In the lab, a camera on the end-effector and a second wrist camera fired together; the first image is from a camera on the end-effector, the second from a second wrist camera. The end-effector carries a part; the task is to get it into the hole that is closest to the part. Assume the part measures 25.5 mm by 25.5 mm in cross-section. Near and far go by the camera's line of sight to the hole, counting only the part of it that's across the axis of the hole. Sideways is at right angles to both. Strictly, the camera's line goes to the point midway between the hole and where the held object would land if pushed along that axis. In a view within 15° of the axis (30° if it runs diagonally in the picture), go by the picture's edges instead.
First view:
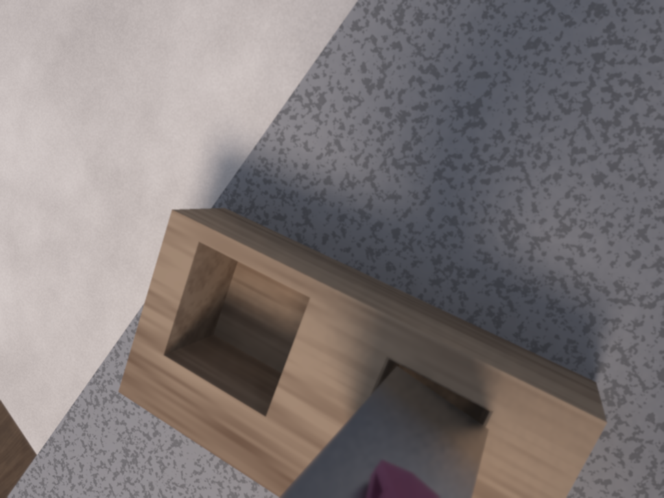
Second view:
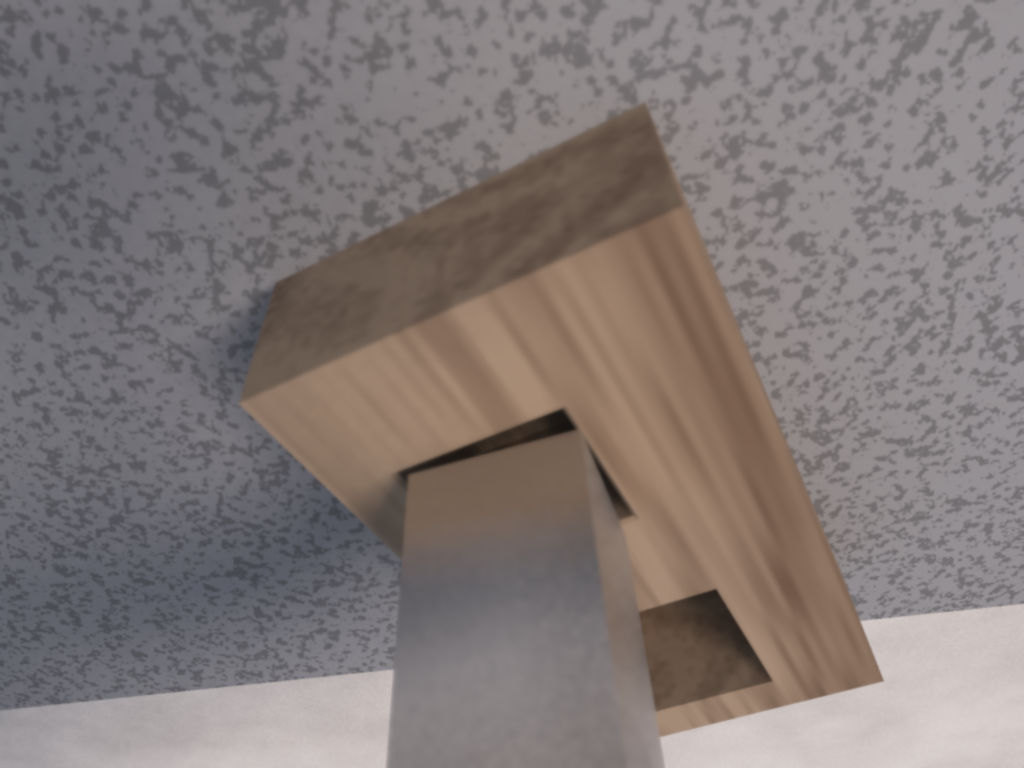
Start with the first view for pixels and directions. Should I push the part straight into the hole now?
Not yet. Turn the part 8° counterclockwise, as seen from its tail end. Then slide it straight in.

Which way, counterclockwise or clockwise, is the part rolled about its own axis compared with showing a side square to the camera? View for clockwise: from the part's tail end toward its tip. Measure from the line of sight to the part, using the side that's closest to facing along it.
clockwise

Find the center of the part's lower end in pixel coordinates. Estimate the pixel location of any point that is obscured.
(416, 435)

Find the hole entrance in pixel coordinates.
(416, 430)

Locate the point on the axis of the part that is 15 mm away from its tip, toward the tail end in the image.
(400, 462)

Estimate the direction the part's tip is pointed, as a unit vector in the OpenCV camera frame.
[0.38, -0.09, 0.92]

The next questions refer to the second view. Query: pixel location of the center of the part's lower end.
(521, 501)

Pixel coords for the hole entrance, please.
(519, 497)

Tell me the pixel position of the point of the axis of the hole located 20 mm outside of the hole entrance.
(525, 613)

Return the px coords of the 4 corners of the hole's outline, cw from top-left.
(396, 475), (562, 411), (634, 518), (483, 568)

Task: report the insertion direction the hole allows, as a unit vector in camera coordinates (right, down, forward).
[-0.03, -0.67, 0.74]

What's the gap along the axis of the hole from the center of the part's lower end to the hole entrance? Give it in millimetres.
1.2 mm

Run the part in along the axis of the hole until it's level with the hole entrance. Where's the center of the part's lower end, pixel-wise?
(521, 495)

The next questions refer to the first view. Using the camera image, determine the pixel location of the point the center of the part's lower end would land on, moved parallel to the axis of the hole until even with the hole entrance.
(417, 433)

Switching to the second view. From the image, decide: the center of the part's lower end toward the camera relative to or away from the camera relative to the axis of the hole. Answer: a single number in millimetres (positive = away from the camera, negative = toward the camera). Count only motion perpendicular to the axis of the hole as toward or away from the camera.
-0.5
